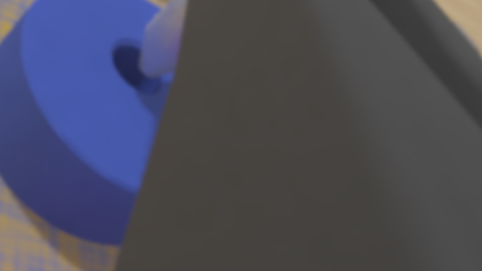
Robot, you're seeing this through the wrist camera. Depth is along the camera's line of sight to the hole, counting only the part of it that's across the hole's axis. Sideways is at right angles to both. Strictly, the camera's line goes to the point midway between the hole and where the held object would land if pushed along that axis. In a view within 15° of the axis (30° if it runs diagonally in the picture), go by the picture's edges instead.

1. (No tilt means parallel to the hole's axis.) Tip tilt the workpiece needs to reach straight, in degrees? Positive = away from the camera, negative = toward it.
+11°

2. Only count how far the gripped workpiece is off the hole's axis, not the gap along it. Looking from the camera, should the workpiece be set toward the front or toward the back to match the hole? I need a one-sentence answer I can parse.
It should be set toward the back.
